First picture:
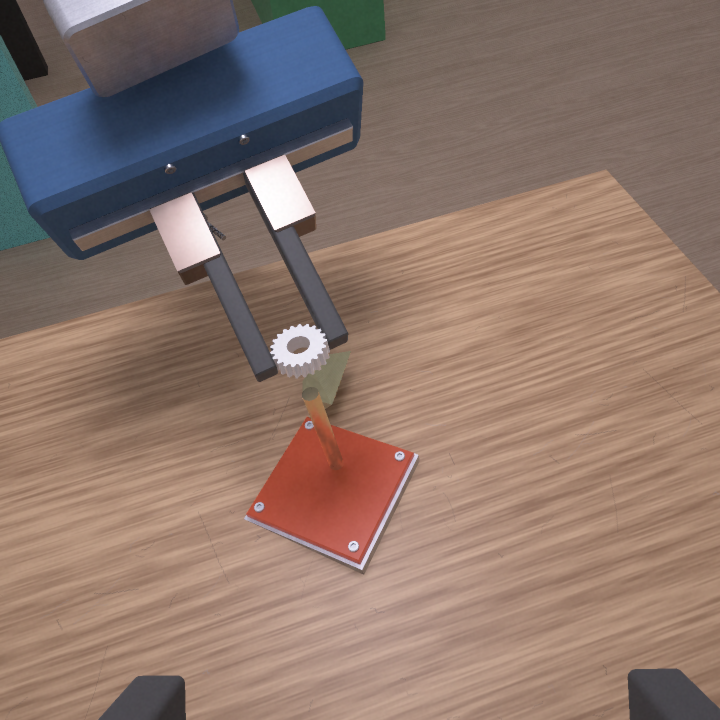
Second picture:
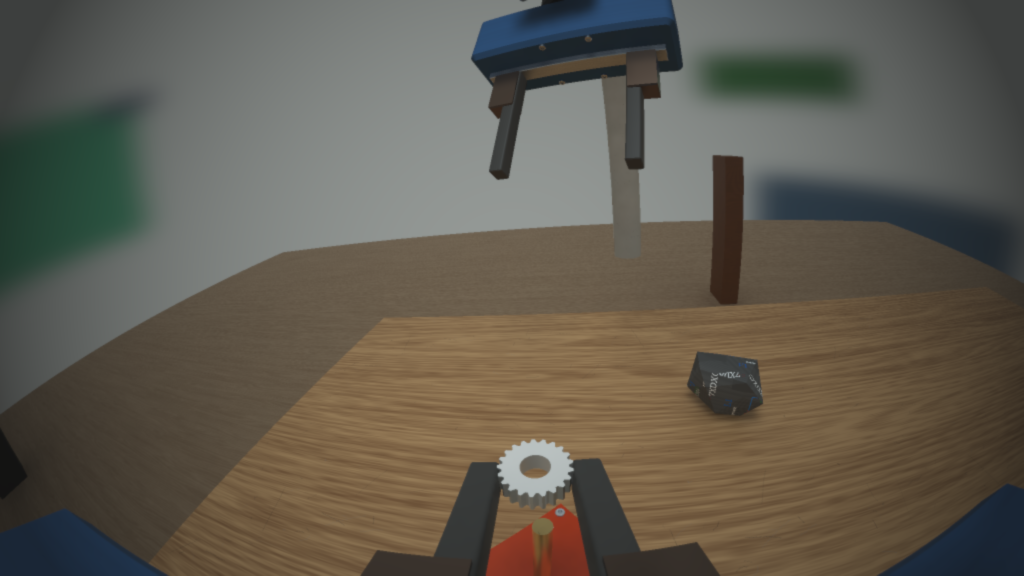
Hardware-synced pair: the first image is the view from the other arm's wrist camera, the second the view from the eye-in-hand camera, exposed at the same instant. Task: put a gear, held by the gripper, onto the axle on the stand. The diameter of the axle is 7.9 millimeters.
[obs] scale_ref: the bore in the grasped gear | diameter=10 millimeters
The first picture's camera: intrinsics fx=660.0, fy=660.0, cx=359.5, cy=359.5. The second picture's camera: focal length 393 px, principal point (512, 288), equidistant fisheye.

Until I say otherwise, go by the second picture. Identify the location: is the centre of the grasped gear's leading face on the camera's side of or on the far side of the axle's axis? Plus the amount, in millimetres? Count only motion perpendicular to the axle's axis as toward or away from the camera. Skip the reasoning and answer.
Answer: Far side, 1.7 mm
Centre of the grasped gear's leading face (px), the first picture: (302, 356)
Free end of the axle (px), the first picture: (310, 393)
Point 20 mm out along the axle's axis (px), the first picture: (300, 366)
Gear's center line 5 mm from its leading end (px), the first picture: (299, 348)
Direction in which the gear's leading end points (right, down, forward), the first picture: [0.15, 0.65, 0.74]
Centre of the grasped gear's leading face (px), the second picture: (535, 479)
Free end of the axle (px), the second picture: (542, 526)
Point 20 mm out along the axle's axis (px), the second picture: (542, 496)
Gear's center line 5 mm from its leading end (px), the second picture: (535, 470)
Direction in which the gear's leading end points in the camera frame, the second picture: [0.07, 0.91, 0.42]
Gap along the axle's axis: 27.4 mm
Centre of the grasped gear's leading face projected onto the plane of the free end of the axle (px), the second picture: (536, 522)
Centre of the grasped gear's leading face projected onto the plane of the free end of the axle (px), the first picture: (315, 394)
